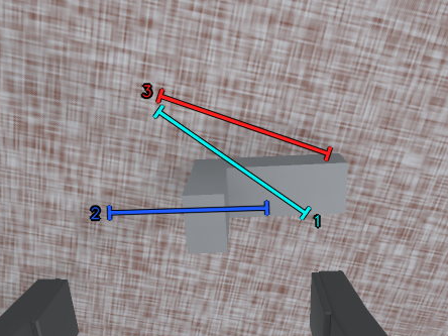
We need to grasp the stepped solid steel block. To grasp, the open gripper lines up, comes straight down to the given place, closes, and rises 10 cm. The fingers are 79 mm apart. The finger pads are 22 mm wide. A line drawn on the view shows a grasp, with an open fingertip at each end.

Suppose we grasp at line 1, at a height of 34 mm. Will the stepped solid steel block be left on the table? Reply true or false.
true
